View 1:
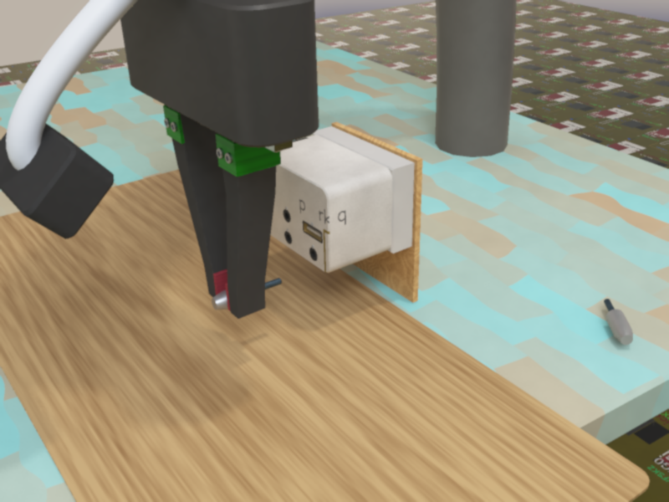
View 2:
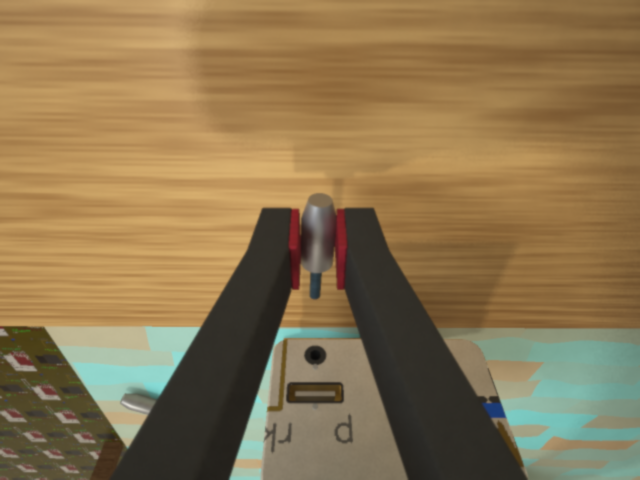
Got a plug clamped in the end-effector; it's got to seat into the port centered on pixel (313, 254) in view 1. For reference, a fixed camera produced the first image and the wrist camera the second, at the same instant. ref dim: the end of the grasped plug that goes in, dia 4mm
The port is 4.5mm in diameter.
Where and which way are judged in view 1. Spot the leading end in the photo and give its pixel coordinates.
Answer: (280, 280)
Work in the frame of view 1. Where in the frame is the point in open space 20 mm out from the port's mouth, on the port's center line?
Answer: (285, 264)
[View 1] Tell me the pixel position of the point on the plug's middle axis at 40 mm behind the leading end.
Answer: (218, 302)
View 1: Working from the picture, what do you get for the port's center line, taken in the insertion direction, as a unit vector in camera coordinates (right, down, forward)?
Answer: [0.81, -0.30, 0.51]
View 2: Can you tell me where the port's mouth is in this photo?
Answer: (315, 355)
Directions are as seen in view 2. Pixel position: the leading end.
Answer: (314, 296)
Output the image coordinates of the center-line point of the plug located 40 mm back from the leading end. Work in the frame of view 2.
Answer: (319, 207)
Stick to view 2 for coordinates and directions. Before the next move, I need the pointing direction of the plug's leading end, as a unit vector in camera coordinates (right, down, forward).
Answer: [-0.05, 0.74, 0.67]
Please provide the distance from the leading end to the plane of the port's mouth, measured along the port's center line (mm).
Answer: 23.9 mm
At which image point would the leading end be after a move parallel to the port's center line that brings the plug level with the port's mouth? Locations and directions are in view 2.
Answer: (314, 334)
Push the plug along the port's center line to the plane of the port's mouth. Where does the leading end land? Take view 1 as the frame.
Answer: (314, 268)
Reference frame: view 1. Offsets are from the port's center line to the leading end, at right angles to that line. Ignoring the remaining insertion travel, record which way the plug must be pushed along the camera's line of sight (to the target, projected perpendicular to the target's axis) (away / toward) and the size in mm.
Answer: Toward, 4.9 mm
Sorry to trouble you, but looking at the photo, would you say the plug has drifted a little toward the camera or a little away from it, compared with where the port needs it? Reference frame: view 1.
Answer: away
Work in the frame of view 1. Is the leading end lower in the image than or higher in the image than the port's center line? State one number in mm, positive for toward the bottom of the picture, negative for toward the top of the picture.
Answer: +7.9
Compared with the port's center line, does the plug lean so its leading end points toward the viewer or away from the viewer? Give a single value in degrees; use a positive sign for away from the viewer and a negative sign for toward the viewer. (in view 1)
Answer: -2
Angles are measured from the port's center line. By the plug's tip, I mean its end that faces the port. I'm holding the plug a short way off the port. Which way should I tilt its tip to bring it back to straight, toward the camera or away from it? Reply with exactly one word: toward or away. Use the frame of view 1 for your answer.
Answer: away
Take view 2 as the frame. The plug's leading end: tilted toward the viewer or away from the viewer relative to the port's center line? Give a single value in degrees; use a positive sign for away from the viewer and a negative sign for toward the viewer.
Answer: 0
